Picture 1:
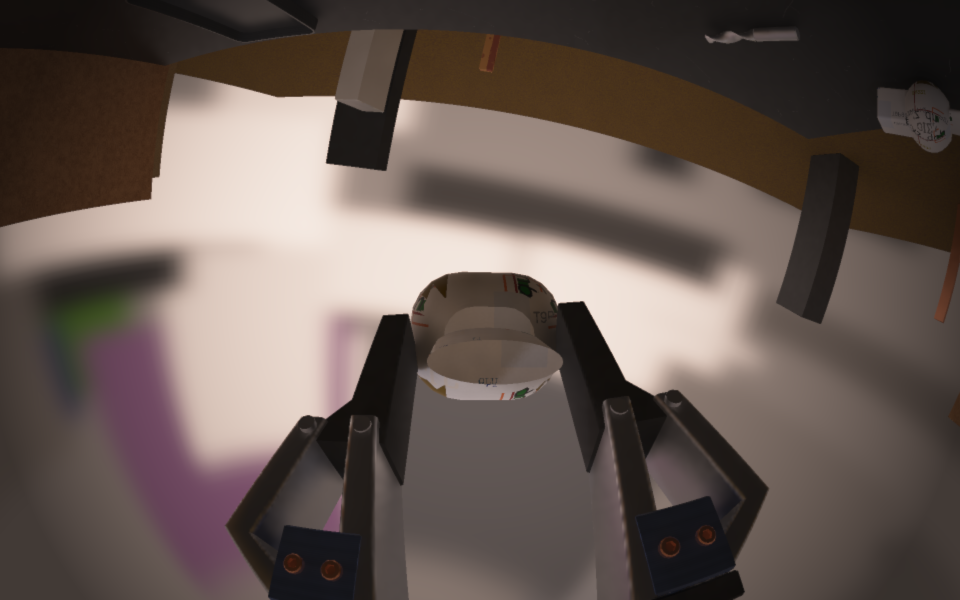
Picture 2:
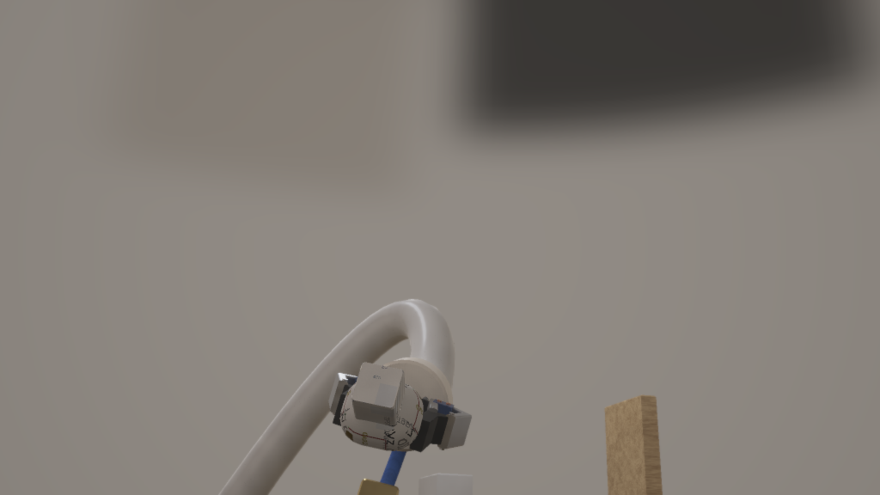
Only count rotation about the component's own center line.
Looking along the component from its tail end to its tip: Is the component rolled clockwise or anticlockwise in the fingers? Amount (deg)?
Clockwise, 5 degrees
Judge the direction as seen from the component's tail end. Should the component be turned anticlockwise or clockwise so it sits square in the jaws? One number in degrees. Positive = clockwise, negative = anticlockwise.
-5
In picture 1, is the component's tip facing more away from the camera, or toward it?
Away
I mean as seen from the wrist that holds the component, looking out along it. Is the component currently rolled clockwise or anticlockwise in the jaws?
Clockwise
